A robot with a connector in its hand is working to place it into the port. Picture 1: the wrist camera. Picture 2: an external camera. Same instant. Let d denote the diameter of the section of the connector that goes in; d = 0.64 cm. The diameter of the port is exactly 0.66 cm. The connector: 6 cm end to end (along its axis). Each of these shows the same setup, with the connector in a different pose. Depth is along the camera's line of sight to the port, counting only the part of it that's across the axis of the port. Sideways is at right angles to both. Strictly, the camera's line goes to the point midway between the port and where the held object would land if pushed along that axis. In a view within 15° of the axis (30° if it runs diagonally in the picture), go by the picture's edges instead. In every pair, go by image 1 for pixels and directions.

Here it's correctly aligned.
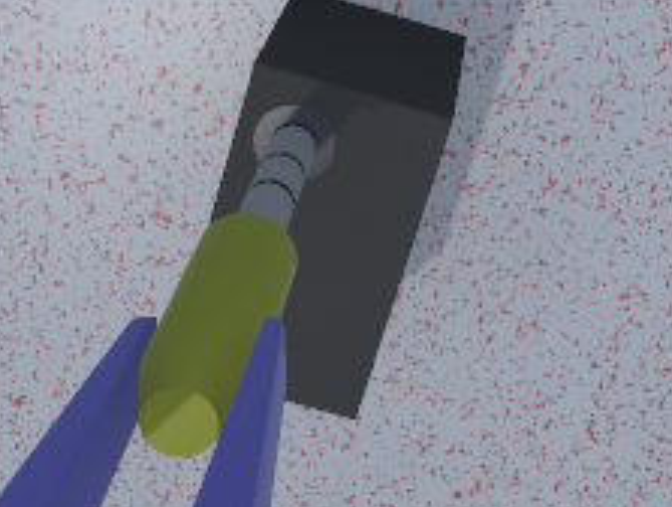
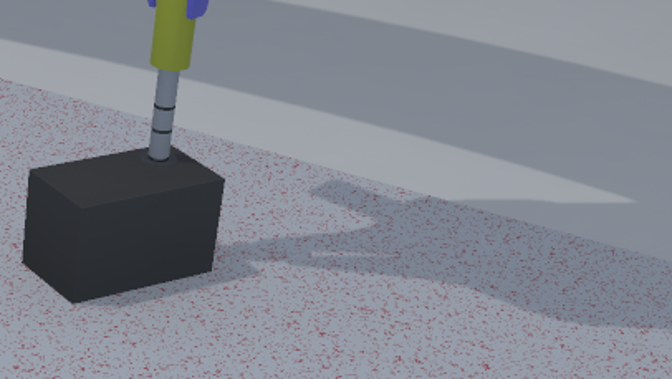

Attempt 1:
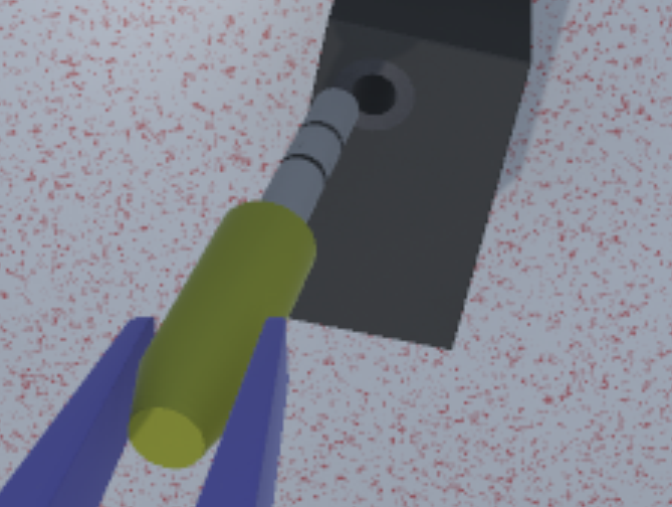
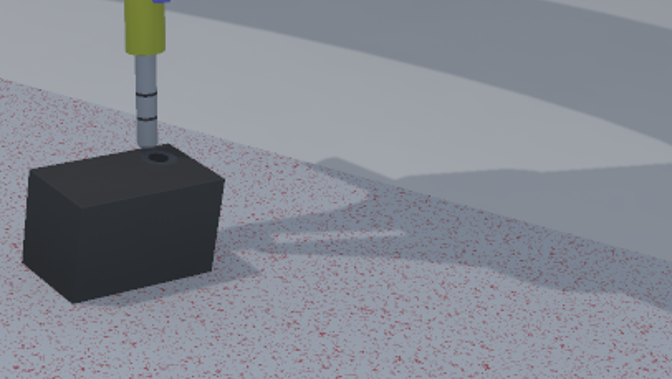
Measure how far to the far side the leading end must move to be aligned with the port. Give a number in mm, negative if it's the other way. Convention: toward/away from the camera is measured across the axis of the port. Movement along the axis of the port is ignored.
-1.3
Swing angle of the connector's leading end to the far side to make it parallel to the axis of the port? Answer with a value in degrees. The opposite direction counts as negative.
+4
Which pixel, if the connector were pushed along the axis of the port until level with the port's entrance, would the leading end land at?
x=341, y=95
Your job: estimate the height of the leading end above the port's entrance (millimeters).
2.3

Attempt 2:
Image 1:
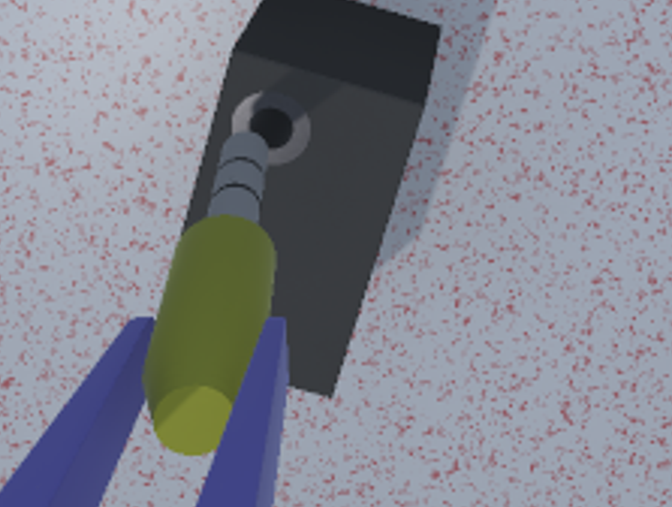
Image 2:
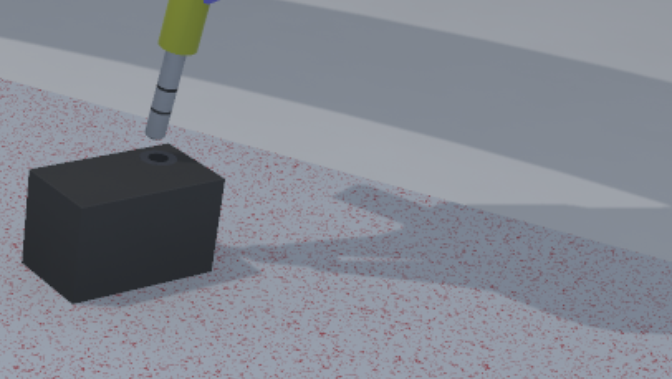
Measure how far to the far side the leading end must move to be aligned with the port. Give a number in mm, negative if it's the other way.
-1.2
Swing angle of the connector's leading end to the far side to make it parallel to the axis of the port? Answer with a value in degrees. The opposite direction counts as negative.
-4
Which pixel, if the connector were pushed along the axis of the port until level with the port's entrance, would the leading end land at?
x=255, y=129
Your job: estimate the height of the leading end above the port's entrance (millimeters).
6.3

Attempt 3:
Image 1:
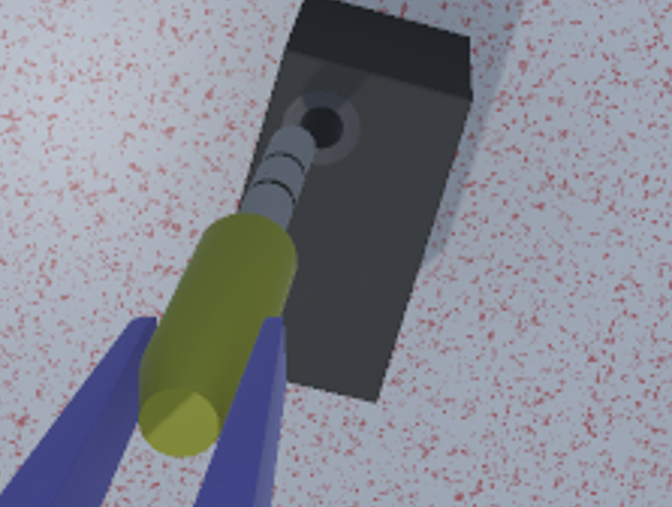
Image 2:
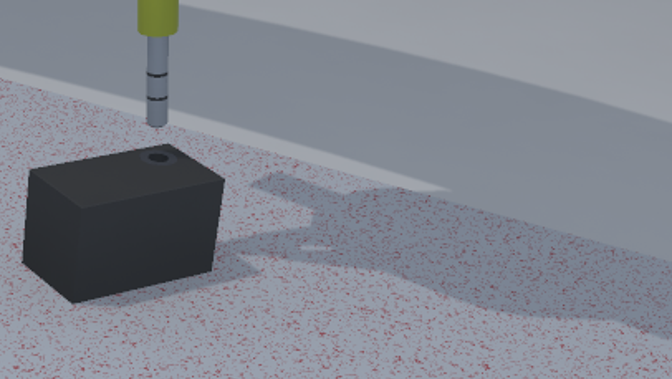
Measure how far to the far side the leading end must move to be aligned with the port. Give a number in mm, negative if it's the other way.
+0.6
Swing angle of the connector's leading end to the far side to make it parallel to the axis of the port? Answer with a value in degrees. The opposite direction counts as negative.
+5
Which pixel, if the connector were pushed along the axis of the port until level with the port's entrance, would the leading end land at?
x=301, y=119
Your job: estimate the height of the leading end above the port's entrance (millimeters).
9.4
